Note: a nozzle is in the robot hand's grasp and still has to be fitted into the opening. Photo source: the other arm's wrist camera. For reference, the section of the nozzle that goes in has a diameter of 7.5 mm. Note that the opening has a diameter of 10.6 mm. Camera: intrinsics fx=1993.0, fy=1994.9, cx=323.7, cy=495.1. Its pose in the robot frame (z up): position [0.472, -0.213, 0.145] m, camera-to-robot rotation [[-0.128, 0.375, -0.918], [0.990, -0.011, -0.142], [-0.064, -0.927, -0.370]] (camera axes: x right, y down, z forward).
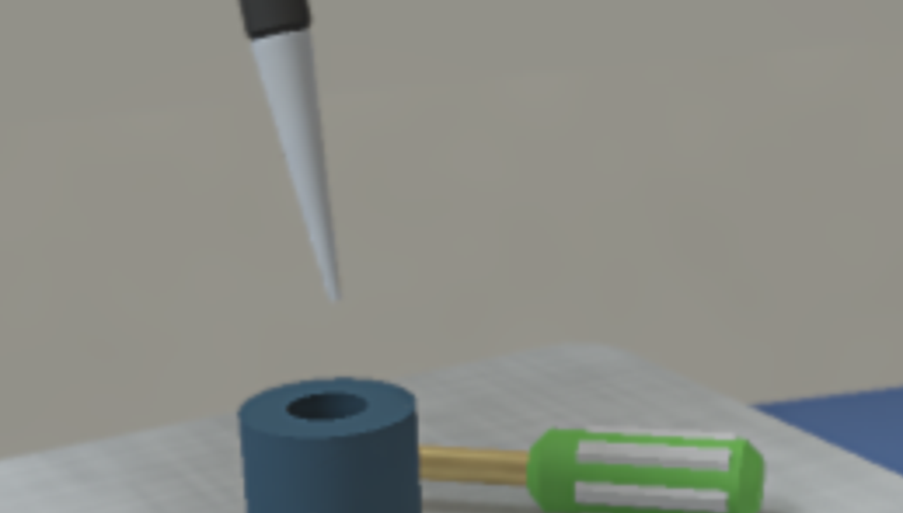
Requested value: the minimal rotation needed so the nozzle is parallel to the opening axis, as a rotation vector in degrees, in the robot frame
[-10, 13, 0]

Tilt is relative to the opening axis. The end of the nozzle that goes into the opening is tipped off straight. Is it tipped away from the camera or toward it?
toward

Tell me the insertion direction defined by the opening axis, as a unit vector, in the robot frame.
[0.00, 0.00, -1.00]

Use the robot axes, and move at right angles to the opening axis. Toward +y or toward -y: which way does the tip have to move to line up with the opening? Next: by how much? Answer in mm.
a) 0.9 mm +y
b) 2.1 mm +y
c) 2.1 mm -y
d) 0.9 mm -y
c

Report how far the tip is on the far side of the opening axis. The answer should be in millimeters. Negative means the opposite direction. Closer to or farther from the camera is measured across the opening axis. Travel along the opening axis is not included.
-1.3

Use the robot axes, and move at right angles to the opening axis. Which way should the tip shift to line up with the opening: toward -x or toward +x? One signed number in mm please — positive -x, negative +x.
1.0

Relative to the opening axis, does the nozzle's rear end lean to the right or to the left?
Left
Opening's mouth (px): (327, 406)
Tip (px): (335, 300)
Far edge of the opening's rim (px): (326, 393)
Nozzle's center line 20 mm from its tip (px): (302, 140)
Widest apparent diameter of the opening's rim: 83 px
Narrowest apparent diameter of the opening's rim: 27 px
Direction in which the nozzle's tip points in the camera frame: [0.21, 0.97, 0.13]
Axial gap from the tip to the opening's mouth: 14.3 mm
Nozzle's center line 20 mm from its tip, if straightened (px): (325, 140)
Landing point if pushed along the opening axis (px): (342, 408)
